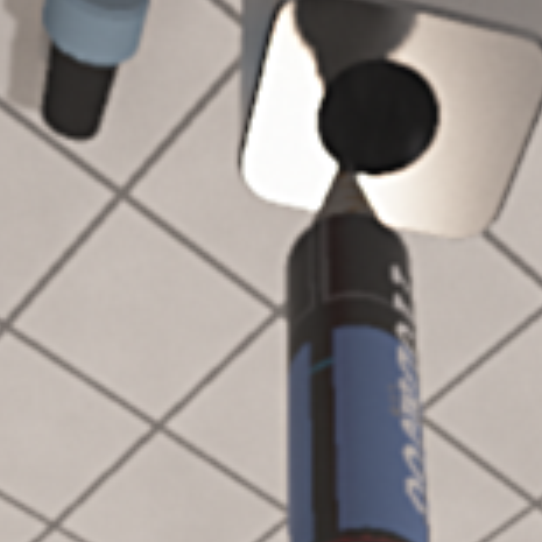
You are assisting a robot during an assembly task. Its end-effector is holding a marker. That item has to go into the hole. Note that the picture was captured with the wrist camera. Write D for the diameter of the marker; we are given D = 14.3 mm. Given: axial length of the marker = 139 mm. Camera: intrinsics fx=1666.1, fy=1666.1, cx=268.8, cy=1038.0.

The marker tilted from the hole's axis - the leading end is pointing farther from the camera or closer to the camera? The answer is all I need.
Farther
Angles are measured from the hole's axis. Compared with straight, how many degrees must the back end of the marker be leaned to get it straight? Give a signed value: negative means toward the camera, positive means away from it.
+4°
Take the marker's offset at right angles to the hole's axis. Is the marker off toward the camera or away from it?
away
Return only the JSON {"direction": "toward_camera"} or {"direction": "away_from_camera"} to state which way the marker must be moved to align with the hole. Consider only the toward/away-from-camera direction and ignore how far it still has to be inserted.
{"direction": "toward_camera"}
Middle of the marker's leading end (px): (343, 164)
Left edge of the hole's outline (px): (314, 125)
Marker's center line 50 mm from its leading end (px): (354, 444)
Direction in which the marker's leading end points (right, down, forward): [0.00, -0.86, 0.51]
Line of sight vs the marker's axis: 32°
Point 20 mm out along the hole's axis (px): (382, 233)
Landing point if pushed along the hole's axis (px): (343, 157)
